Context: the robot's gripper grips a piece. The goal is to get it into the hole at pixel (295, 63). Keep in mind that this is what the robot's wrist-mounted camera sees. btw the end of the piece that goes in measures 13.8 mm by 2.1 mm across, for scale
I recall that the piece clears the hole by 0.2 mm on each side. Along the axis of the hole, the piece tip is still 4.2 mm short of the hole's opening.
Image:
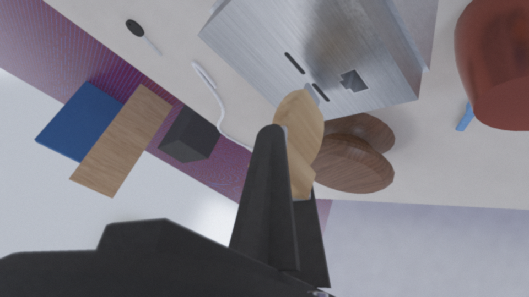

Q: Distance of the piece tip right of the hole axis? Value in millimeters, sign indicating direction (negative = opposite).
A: 12.6
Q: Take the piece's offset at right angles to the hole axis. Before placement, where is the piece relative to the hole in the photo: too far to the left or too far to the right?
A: It's too far to the right.
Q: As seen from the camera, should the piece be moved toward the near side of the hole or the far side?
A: near
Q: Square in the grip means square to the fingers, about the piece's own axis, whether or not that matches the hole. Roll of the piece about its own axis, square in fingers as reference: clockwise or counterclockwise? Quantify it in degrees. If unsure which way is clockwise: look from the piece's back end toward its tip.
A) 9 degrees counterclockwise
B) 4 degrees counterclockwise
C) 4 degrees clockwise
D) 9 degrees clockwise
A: A
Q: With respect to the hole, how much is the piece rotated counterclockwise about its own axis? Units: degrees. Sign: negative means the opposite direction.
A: -11
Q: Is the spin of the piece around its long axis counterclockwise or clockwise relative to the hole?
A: Clockwise
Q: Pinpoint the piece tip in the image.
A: (313, 92)
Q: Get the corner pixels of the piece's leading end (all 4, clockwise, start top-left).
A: (305, 83), (309, 82), (320, 101), (316, 101)
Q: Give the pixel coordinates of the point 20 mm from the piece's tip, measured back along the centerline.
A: (300, 125)
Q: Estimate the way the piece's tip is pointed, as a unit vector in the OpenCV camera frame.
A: [0.36, -0.83, 0.43]
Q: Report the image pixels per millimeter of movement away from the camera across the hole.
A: 1.6
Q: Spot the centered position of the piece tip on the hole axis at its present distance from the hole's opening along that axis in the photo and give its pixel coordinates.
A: (292, 70)
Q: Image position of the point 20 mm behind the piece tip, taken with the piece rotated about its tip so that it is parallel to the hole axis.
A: (300, 126)
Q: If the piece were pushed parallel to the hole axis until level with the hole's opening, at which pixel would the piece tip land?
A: (315, 85)
